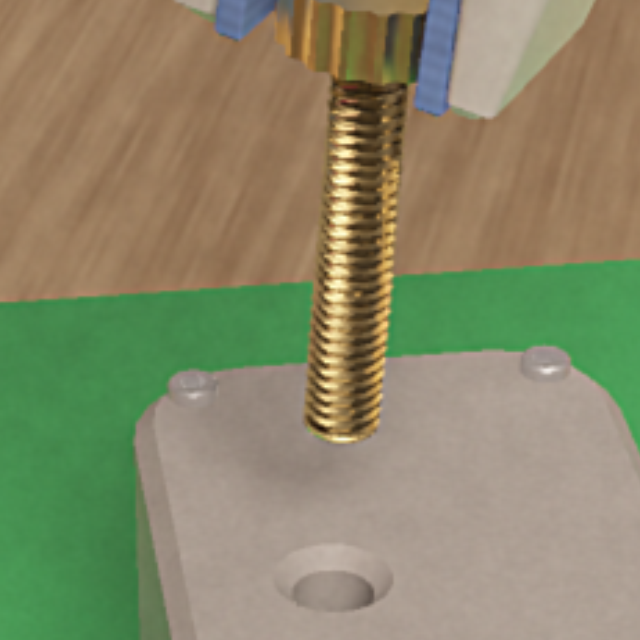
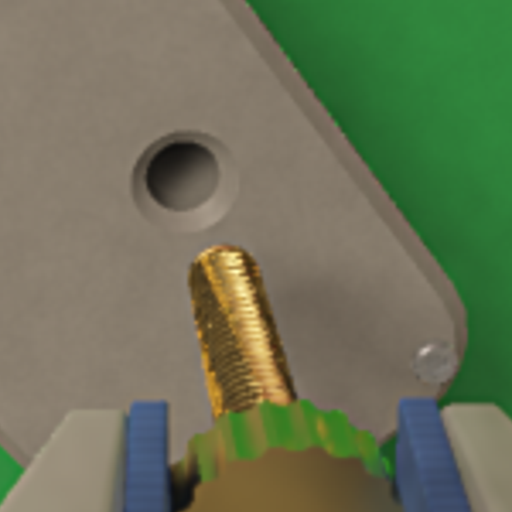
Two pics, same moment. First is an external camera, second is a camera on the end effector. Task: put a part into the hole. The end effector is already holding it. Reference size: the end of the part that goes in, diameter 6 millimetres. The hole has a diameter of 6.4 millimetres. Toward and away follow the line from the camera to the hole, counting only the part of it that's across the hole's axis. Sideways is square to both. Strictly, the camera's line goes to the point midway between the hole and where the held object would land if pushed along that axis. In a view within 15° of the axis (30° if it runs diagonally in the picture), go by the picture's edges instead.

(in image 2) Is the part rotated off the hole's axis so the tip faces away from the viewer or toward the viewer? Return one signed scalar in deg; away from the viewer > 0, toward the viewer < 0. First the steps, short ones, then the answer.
Tip at (223, 276)
30 mm back along its center line: (271, 472)
If it were straight, that would be at (308, 471)
The difference has a component of 13.2 px toward the viewer
At about 13.17 px/mm, that's 13.2 / 13.17 = 1.0 mm
Its tail end leans asin(1.0 / 30) = 2° that way, so its tip points away from the viewer
Answer: 2
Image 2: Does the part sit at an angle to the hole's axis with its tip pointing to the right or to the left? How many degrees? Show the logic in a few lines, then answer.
Tip at (223, 276)
30 mm back along its center line: (271, 472)
If it were straight, that would be at (308, 471)
The difference has a component of 34.2 px to the left
At about 15.78 px/mm, that's 34.2 / 15.78 = 2.2 mm
Its tail end leans asin(2.2 / 30) = 4° that way, so its tip points to the right
Answer: 4° right
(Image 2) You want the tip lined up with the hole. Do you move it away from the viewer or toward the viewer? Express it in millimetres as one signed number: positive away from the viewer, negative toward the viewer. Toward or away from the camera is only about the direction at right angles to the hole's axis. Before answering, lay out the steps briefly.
Image 2: tip at (223, 276), hole at (185, 182)
Image 1: tip at (340, 423), hole at (333, 577)
Let g be the gap along the axis, d the offset away from image 2's camera, and s the offset to the right in image 2
s ≈ -0.2 mm
In image 2 it looks 8.0 mm out along the axis: 0.39 g + 0.92 d = 8.0
In image 1 it looks 11.7 mm out along the axis: 0.83 g + 0.56 d + 0.05 s = 11.7
Solving: g = 11.5 mm, d = 3.8 mm
Answer: -3.8
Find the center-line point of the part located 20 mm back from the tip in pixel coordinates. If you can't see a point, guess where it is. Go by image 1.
(359, 198)
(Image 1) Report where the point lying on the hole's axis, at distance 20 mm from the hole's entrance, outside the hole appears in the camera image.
(333, 353)
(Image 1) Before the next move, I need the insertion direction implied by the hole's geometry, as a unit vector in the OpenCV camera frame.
[0.03, 0.90, 0.44]
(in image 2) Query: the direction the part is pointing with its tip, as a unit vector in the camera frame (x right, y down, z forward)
[-0.11, -0.44, 0.89]
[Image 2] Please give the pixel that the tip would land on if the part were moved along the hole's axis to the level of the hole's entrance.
(199, 220)
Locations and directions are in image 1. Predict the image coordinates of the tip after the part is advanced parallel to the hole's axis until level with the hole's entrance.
(340, 550)
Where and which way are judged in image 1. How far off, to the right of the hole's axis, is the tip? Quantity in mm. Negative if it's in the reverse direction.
0.5
